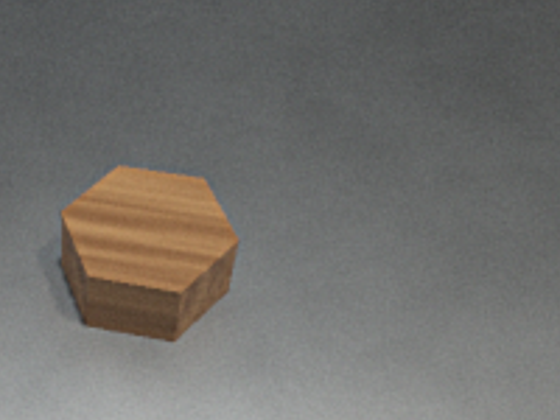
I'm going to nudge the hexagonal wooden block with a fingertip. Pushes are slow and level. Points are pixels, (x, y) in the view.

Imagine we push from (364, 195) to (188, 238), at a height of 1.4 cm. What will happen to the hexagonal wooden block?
It slides along with almost no turn.
